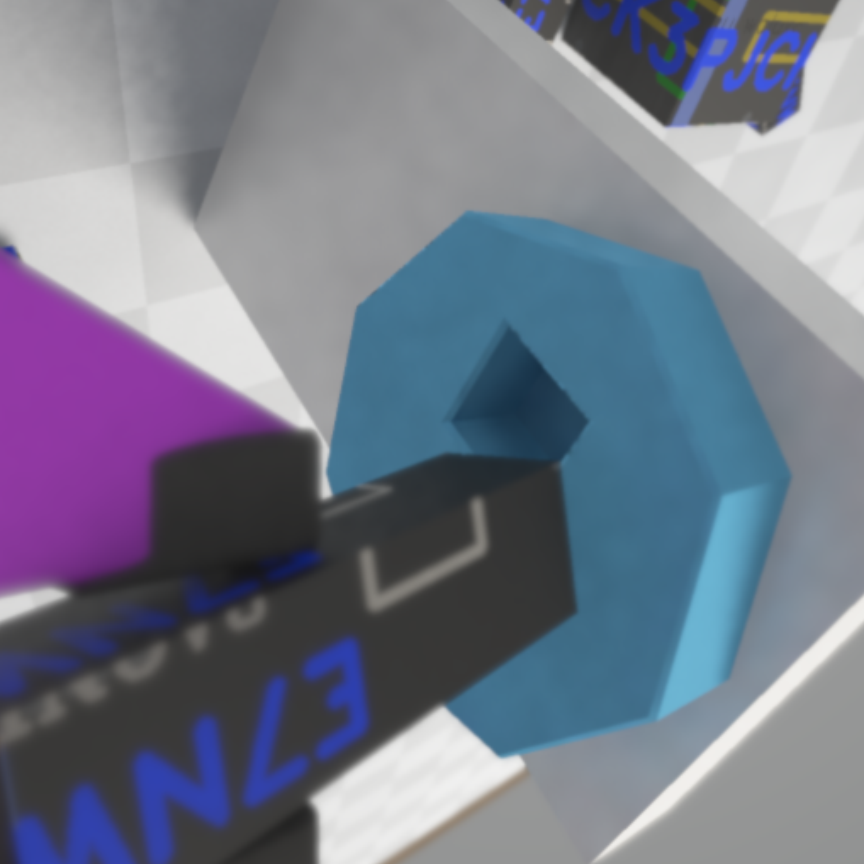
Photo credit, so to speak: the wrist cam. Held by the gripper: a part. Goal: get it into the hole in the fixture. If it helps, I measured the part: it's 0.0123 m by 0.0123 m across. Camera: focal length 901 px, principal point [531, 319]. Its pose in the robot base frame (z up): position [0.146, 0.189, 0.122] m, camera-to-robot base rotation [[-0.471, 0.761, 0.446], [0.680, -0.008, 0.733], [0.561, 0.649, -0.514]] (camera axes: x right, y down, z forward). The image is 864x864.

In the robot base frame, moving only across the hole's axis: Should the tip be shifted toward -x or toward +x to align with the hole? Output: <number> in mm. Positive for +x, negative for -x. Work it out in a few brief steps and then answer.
Move toward the bottom of the picture ≈ -9.1 mm, along [0.58, 0.00, 0.81]
Move away from the viewer ≈ 5.9 mm, along [0.81, 0.00, -0.58]
x: -9.1 × 0.58 + 5.9 × 0.81 = -0.5 mm
Answer: -0.5

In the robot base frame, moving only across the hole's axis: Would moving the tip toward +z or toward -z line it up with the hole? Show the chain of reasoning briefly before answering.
Move toward the bottom of the picture ≈ -9.1 mm, along [0.58, 0.00, 0.81]
Move away from the viewer ≈ 5.9 mm, along [0.81, 0.00, -0.58]
z: -9.1 × 0.81 + 5.9 × -0.58 = -10.8 mm
Answer: -z

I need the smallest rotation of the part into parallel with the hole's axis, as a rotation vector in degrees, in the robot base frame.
[9, 0, -3]

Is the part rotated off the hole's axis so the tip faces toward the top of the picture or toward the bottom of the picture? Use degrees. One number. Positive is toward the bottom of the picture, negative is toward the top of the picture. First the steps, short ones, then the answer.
Tip at [509, 529]
30 mm back along its center line: [176, 701]
If it were straight, that would be at [149, 621]
The difference has a component of 82.3 px toward the bottom of the picture
At about 18.04 px/mm, that's 82.3 / 18.04 = 4.6 mm
Its back end leans asin(4.6 / 30) = 9° that way, so its tip points toward the top of the picture
Answer: -9

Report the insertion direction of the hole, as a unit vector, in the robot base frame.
[0.00, 1.00, 0.00]

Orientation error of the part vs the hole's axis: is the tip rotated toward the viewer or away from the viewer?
away

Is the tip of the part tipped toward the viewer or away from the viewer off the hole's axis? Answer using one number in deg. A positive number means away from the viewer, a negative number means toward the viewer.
3

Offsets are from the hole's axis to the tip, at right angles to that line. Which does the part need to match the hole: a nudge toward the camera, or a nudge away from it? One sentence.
It needs a nudge away from the camera.

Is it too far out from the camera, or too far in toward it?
Too far in toward the camera, 5.9 mm.

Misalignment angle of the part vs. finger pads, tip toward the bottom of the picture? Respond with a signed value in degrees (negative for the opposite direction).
-10

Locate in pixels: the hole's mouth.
[511, 422]

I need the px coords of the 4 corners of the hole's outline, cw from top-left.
[505, 325], [586, 422], [517, 520], [446, 422]

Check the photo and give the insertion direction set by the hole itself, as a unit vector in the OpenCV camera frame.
[0.68, -0.01, 0.73]

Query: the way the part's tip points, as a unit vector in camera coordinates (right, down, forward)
[0.61, -0.14, 0.78]

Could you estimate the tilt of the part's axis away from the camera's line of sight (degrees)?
45

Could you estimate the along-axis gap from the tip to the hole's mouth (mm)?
8.5

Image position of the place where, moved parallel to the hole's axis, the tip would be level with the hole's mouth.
[575, 512]
